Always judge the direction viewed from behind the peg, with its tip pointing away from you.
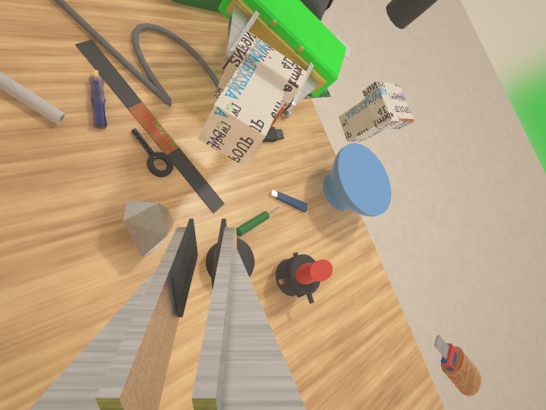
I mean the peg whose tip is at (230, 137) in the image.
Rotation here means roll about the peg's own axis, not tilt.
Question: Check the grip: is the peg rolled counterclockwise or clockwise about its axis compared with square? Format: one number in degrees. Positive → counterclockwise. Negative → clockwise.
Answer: -9
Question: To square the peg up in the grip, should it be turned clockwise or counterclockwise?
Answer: counterclockwise
